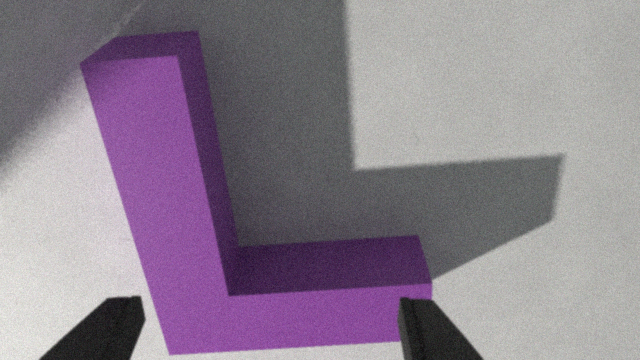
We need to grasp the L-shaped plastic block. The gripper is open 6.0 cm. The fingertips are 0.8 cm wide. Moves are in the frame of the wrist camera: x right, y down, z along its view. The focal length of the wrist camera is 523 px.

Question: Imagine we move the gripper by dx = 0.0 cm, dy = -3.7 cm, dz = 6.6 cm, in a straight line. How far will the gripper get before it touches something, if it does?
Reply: About 6.2 cm
